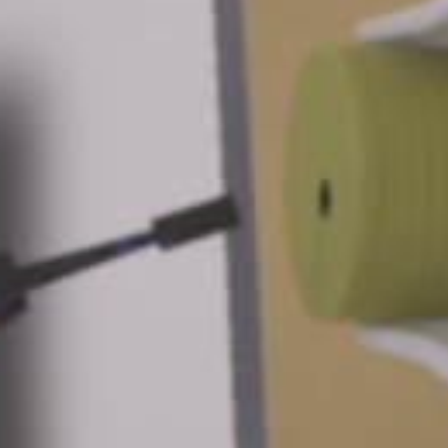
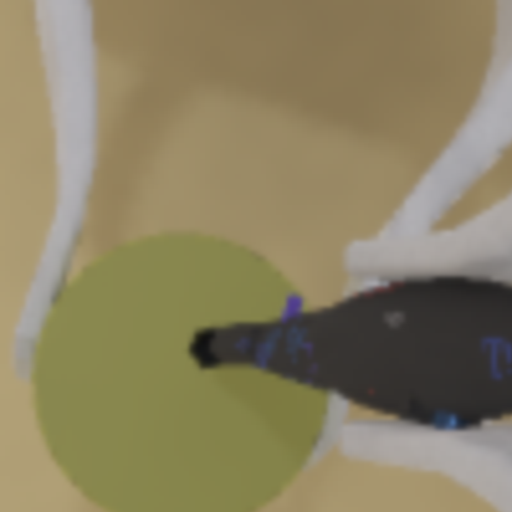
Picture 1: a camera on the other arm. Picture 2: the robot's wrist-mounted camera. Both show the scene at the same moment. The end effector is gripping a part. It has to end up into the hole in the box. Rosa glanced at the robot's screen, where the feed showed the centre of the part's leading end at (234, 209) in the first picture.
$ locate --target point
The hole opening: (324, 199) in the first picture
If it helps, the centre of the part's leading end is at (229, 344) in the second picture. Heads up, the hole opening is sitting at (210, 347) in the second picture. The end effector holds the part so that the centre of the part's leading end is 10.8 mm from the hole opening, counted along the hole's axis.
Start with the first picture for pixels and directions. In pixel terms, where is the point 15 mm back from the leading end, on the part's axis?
(111, 250)

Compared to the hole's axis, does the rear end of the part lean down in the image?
yes

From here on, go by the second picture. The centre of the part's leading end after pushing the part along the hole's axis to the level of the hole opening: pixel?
(220, 350)

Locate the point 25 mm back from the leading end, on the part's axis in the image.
(334, 346)

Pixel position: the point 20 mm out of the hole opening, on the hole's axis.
(226, 334)

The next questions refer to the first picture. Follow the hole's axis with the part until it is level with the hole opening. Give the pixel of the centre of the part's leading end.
(324, 209)

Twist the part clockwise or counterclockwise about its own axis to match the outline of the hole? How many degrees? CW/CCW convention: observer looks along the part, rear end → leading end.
Can't tell exactly from this view: somewhere between 26° clockwise and 3° counterclockwise. I'd look again from closer, or from another side.

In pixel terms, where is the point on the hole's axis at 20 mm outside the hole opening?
(155, 199)
